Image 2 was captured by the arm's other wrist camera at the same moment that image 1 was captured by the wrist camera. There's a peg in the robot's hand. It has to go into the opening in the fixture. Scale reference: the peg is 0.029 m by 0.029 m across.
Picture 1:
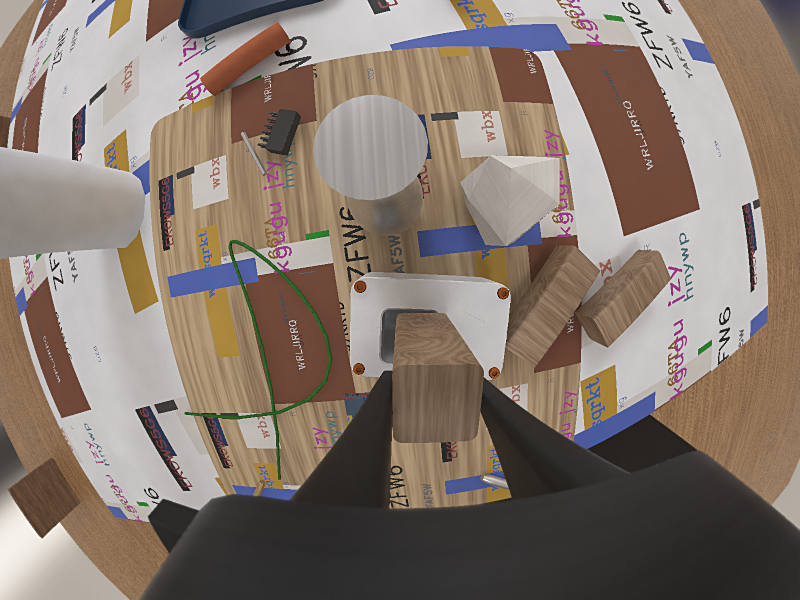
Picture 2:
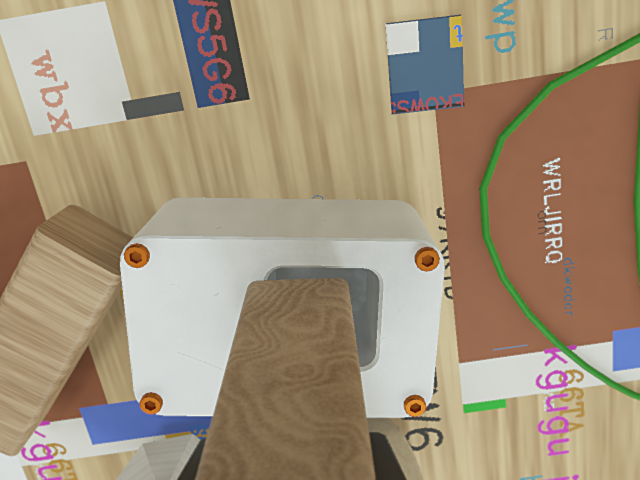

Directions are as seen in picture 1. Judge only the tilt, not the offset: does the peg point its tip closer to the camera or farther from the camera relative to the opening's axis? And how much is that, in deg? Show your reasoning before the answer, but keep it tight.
Tip at (421, 338)
50 mm back along its center line: (429, 371)
If it were straight, that would be at (429, 371)
The difference has a component of 0.1 px closer to the camera
At about 2.21 px/mm, that's 0.1 / 2.21 = 0.0 mm
Its rear end leans asin(0.0 / 50) = 0° that way
=> 0°

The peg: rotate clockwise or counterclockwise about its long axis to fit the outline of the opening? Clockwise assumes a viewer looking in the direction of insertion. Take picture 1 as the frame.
clockwise

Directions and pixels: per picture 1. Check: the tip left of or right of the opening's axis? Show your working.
Tip at (421, 338), opening at (409, 338)
Gap along the axis ≈ 1.5 mm
Pushed straight in, it lands at (421, 337)
Its miss has a component of 11.8 px right
Scale that way ≈ 1.76 px/mm
Offset = 11.8 / 1.76 = 6.7 mm
=> right

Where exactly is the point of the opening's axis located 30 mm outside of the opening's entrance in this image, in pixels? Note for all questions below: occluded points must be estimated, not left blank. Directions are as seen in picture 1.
(411, 355)

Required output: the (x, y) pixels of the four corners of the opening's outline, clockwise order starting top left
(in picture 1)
(382, 309), (440, 311), (436, 365), (380, 363)

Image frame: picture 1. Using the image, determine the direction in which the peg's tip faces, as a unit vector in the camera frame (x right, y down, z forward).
[0.00, -0.16, 0.99]

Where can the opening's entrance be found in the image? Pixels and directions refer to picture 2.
(322, 320)

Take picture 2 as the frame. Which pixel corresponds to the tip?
(299, 325)

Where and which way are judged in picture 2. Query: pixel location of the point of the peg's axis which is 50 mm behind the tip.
(293, 439)

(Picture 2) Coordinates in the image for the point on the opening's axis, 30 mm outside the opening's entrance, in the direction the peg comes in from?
(324, 378)

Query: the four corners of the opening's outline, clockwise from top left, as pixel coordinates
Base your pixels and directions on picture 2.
(266, 268), (380, 269), (375, 369), (267, 368)

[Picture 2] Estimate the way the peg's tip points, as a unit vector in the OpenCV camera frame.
[-0.01, -0.33, 0.94]

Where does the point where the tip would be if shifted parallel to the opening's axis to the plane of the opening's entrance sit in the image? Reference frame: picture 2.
(299, 322)

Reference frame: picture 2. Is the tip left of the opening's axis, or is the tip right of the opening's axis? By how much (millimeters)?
left, 6.7 mm

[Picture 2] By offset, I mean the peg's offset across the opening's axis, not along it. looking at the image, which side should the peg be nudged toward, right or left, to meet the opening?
right
